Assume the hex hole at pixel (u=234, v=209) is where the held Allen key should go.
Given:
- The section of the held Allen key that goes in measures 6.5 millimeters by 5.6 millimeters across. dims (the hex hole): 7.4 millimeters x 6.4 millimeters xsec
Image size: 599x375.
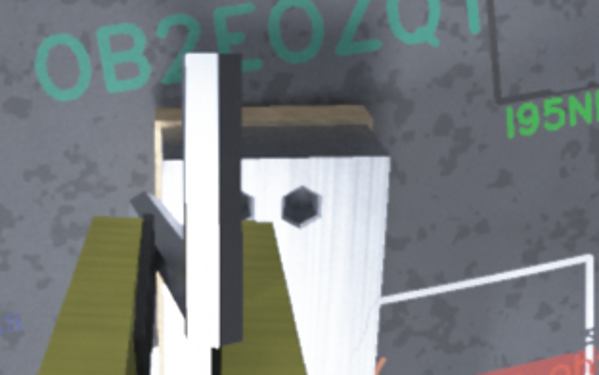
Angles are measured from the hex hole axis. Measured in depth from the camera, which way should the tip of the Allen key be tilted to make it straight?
Toward the camera
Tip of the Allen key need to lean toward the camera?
Yes
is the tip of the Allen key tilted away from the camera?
yes
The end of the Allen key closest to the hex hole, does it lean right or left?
It leans left.
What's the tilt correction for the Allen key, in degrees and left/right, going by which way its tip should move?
7° right
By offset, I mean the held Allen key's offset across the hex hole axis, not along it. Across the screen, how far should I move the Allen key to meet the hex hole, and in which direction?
16.1 mm to the right
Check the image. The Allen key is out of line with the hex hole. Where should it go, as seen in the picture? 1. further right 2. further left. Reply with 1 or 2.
1
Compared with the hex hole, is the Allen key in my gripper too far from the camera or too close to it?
It's too close to the camera.
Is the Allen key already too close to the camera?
Yes
